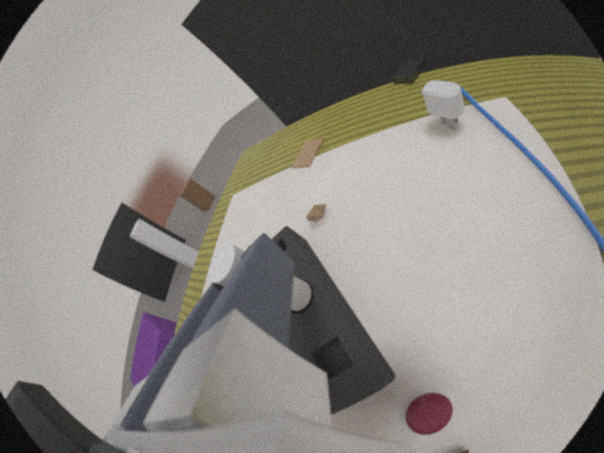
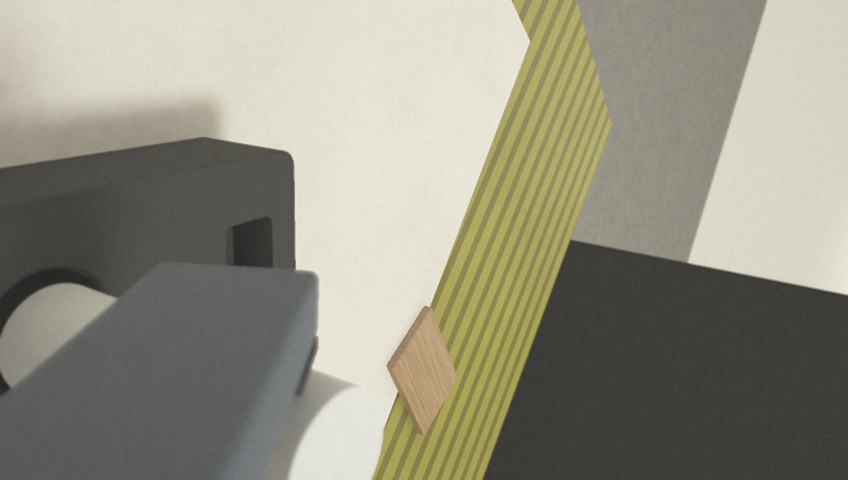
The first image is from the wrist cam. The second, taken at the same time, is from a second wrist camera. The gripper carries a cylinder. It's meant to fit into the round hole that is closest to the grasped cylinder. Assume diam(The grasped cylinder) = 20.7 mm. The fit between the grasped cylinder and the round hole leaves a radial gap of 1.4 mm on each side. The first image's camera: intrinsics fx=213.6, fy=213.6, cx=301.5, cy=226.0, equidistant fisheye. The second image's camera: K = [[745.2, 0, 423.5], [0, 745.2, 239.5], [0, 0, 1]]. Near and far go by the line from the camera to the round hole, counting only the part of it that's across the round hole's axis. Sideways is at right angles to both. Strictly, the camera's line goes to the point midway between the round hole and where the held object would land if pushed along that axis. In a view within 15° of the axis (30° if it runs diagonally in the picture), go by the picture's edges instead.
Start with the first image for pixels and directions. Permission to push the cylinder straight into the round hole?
Yes. It's lined up and straight, so slide it straight in.
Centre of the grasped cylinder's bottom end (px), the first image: (298, 295)
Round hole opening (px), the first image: (298, 296)
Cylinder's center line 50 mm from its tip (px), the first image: (240, 271)
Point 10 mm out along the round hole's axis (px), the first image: (289, 293)
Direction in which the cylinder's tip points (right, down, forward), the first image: [0.58, 0.47, 0.67]
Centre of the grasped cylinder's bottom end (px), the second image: (57, 340)
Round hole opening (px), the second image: (51, 334)
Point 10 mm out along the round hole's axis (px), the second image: (87, 348)
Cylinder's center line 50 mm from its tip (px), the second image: (267, 431)
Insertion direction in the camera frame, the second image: [-0.85, -0.19, 0.50]
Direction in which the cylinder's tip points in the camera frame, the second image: [-0.85, -0.19, 0.50]
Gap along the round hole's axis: 1 mm
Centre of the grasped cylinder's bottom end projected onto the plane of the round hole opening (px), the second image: (52, 338)
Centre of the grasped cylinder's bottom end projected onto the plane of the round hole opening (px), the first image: (299, 295)
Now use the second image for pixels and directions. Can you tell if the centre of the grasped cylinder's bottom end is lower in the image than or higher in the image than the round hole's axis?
Lower
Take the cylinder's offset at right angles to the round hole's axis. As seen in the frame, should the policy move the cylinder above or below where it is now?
Above
